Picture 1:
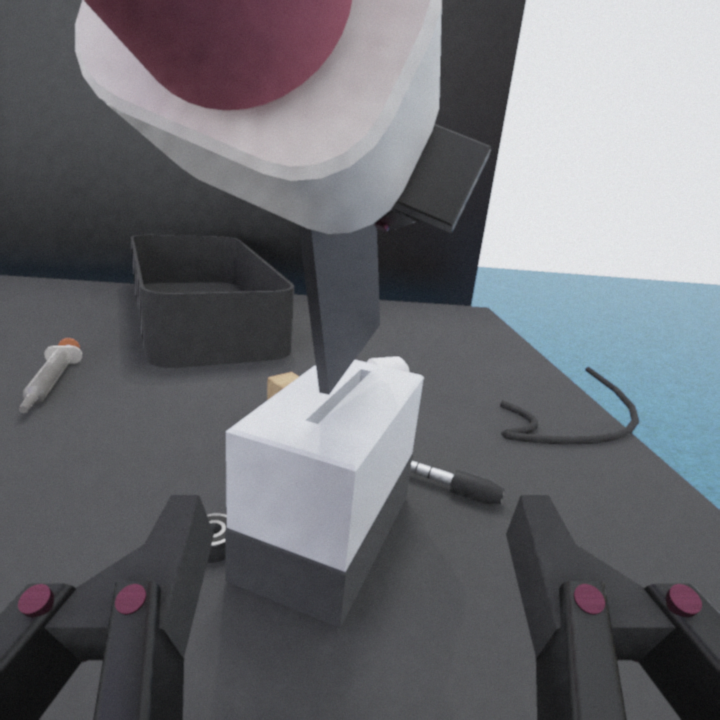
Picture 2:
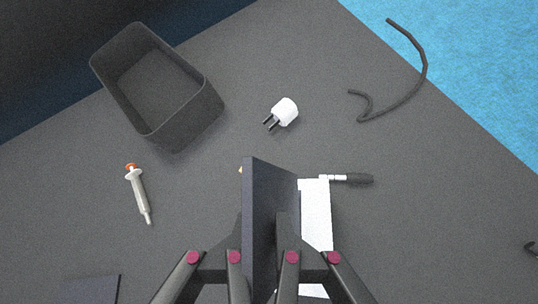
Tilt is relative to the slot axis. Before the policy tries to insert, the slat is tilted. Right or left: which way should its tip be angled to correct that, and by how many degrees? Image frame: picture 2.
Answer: Left, 4 degrees
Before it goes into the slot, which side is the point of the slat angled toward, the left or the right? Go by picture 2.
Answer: It's angled toward the right.
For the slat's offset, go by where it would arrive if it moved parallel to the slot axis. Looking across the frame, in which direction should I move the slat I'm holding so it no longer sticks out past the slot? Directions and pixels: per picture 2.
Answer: To the left.
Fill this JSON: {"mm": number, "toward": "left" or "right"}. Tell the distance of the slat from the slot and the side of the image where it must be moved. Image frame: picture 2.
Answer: {"mm": 1, "toward": "left"}
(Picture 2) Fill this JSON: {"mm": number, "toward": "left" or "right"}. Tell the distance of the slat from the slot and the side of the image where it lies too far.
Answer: {"mm": 1, "toward": "right"}
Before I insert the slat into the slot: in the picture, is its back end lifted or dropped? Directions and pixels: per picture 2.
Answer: Dropped
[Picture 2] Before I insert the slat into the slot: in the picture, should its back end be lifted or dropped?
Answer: Lifted
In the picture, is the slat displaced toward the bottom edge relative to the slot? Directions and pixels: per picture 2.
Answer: No
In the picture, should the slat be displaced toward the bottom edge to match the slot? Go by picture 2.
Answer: Yes
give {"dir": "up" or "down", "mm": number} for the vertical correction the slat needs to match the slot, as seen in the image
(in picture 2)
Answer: {"dir": "down", "mm": 8}
